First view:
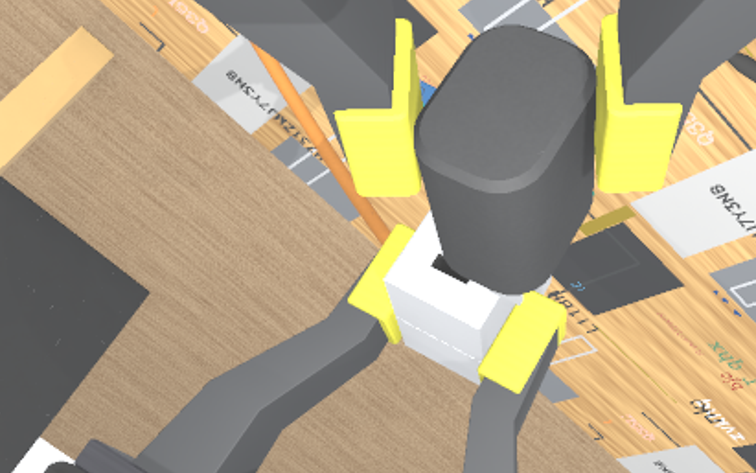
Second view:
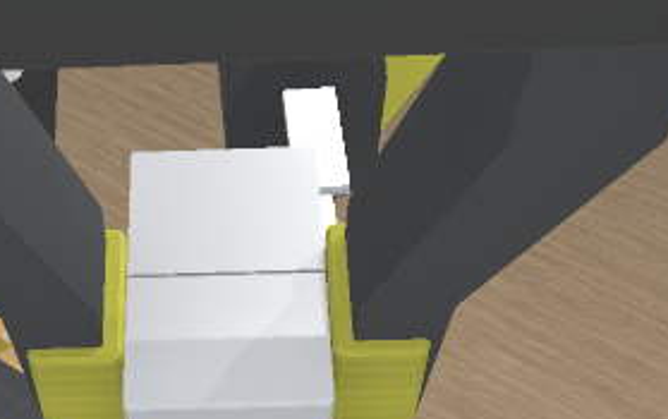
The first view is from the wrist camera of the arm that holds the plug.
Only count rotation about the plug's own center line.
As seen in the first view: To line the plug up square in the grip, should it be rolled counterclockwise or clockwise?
counterclockwise

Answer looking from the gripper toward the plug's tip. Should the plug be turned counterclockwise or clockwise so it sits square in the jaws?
counterclockwise

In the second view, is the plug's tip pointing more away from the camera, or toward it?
toward

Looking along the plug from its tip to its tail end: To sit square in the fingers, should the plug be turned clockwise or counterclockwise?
clockwise

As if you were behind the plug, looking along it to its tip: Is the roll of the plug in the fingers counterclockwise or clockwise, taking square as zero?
clockwise
